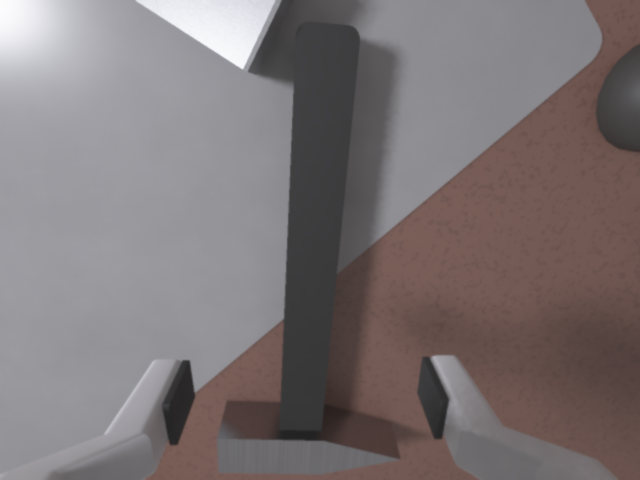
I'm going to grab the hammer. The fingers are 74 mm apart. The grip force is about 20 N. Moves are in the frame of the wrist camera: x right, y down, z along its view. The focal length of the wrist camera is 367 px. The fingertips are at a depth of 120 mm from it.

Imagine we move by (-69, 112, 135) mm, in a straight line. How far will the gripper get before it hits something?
About 156 mm

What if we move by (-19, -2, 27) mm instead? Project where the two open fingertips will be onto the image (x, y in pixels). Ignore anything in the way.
(167, 348) and (353, 346)

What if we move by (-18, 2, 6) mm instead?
(145, 377) and (362, 374)

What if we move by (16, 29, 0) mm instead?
(243, 467) and (467, 461)
